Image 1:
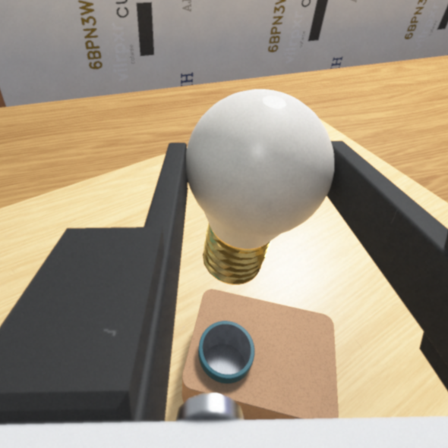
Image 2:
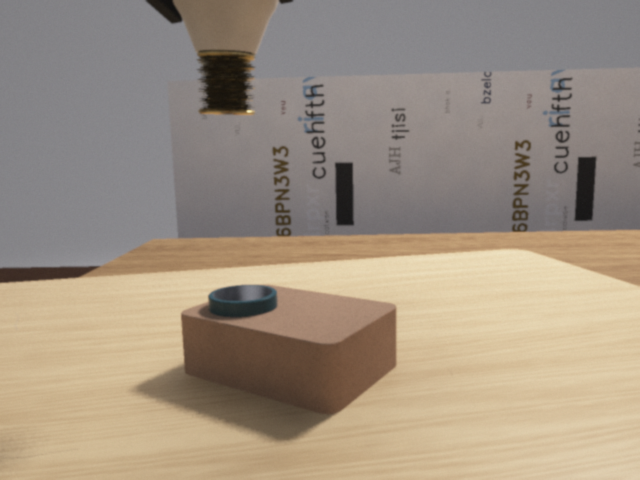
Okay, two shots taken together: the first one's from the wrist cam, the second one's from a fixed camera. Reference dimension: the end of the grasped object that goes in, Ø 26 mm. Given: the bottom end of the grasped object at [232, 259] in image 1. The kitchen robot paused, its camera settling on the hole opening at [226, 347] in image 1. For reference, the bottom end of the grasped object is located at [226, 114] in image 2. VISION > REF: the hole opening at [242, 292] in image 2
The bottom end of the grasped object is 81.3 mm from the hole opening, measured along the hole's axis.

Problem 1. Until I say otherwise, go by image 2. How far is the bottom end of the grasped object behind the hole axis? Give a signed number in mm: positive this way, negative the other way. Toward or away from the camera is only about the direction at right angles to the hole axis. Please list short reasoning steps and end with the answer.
Image 2: bottom at [226, 114], hole at [242, 292]
Image 1: bottom at [232, 259], hole at [226, 347]
Let g be the gap along the axis, d the offset away from image 2's camera, and s the offset to the right in image 2
s ≈ -3.0 mm
In image 2 it looks 79.3 mm out along the axis: 0.97 g + 0.26 d = 79.3
In image 1 it looks -4.2 mm across the axis (right is positive): -0.67 d + 0.75 s = -4.2
Solving: g = 81.0 mm, d = 2.9 mm
So: 2.9

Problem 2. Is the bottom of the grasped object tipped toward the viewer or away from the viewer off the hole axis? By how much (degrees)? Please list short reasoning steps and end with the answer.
If it were straight, the grasped object would be seen about 93° from end-on
It's seen about 90° from end-on
Its top leans 93 - 90 = 3° toward the viewer, so its bottom points away from the viewer
So: away, 3°
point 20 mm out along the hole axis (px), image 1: [229, 330]
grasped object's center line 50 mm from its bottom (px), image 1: [254, 175]
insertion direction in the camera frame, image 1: [-0.05, 0.78, 0.62]
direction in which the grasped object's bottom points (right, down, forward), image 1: [-0.11, 0.76, 0.65]
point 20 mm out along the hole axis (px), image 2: [240, 250]
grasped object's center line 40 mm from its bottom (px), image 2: [225, 18]
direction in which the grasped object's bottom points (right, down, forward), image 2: [-0.03, 0.97, 0.22]
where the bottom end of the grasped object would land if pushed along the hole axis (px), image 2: [236, 291]
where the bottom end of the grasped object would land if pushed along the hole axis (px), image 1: [219, 345]

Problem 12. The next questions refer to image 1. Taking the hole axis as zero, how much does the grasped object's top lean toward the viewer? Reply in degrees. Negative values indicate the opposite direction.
1

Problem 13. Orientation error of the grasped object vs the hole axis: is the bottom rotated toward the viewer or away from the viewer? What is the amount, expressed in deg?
away, 1°

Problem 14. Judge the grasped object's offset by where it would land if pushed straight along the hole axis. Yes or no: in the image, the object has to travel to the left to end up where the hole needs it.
No

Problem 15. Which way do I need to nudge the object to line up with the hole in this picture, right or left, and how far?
Right, 4.2 mm
